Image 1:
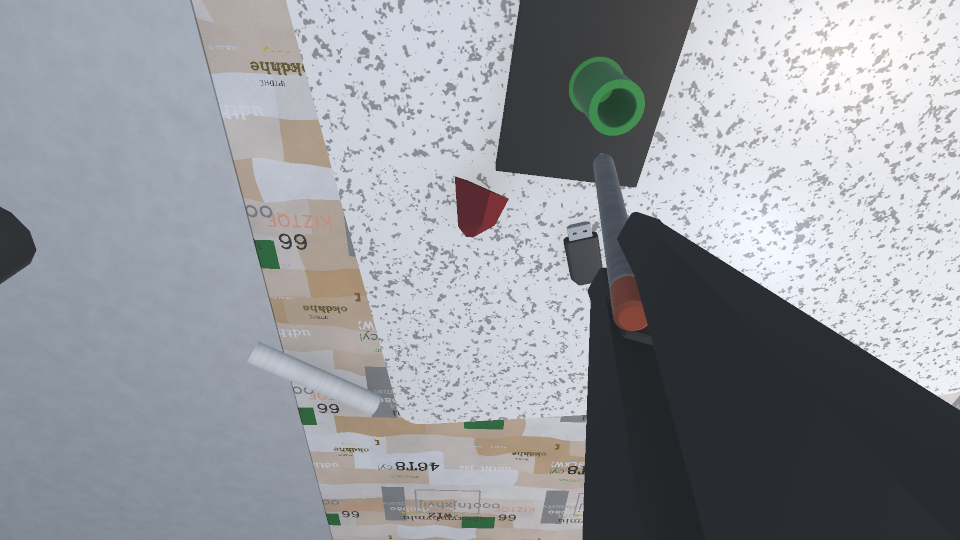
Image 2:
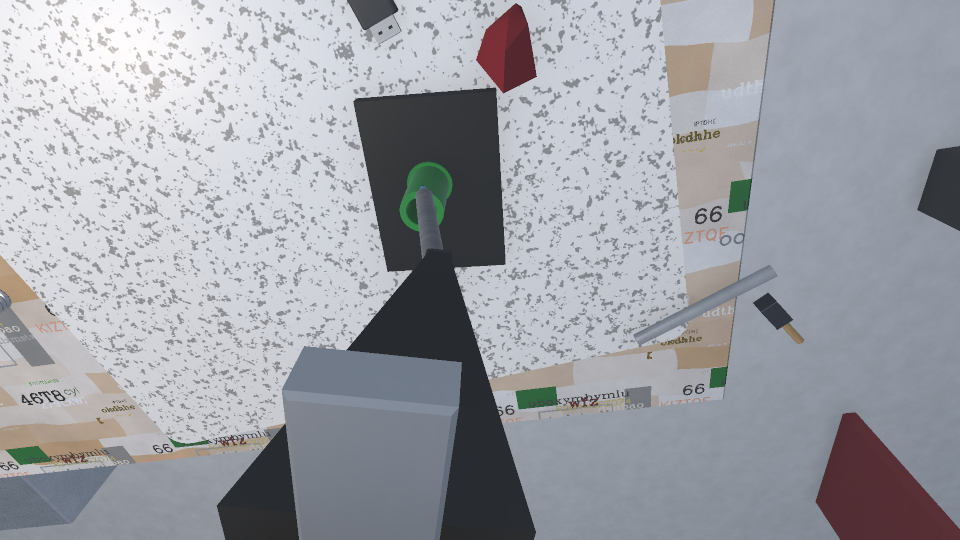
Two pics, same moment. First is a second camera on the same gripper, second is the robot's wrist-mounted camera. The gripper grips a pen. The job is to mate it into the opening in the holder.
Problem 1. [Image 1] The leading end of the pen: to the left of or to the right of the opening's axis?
left

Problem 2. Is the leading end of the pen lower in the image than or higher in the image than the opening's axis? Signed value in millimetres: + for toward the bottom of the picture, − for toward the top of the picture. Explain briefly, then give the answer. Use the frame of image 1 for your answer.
Leading end at (601, 153), opening at (616, 108)
Gap along the axis ≈ 8.0 mm
Pushed straight in, it lands at (597, 147)
Its miss has a component of 39.1 px toward the bottom of the picture
Scale that way ≈ 2.36 px/mm
Offset = 39.1 / 2.36 = 16.6 mm
Answer: 16.6

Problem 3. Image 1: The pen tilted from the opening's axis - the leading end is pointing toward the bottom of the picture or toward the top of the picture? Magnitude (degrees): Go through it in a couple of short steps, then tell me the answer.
Leading end at (601, 153)
50 mm back along its center line: (609, 197)
If it were straight, that would be at (633, 204)
The difference has a component of 5.8 px toward the top of the picture
At about 2.79 px/mm, that's 5.8 / 2.79 = 2.1 mm
Its tail end leans asin(2.1 / 50) = 2° that way, so its leading end points toward the bottom of the picture
Answer: 2° down

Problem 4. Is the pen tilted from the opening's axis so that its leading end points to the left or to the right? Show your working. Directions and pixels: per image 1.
Leading end at (601, 153)
50 mm back along its center line: (609, 197)
If it were straight, that would be at (633, 204)
The difference has a component of 24.0 px to the left
At about 2.99 px/mm, that's 24.0 / 2.99 = 8.0 mm
Its tail end leans asin(8.0 / 50) = 9° that way, so its leading end points to the right
Answer: right

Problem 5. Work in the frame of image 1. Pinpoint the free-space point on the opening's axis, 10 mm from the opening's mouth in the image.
(622, 114)

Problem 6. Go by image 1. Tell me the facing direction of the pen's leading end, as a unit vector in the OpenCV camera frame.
[0.16, -0.51, 0.85]

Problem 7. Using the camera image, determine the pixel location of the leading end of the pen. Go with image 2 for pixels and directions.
(422, 185)

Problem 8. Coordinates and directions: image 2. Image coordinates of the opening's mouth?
(421, 211)

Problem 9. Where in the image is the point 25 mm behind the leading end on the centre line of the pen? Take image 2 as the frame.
(425, 205)

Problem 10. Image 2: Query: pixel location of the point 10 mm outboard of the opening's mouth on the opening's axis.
(419, 219)

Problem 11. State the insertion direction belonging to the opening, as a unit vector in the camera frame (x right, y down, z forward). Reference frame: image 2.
[0.01, -0.50, 0.86]

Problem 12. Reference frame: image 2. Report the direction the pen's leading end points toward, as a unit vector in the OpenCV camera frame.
[-0.16, -0.51, 0.85]

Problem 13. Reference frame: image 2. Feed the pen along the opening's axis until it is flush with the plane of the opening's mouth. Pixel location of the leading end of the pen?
(424, 179)
